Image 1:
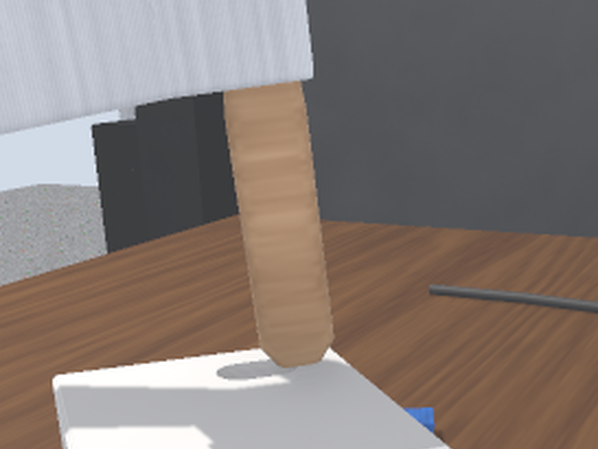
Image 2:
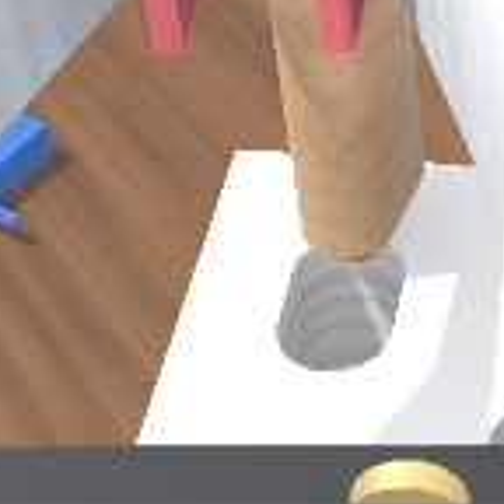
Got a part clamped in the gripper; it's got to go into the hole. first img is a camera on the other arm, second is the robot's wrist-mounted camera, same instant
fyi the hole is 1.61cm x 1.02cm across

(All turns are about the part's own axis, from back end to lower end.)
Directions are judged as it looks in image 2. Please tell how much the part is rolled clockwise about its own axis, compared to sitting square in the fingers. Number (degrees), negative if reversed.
17
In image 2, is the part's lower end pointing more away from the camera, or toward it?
away
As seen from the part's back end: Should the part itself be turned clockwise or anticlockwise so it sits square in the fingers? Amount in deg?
anticlockwise, 17°
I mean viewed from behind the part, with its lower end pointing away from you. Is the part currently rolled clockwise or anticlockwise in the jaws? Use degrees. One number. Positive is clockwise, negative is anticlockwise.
17
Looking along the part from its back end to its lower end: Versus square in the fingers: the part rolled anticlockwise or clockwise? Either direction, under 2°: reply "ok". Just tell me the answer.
clockwise
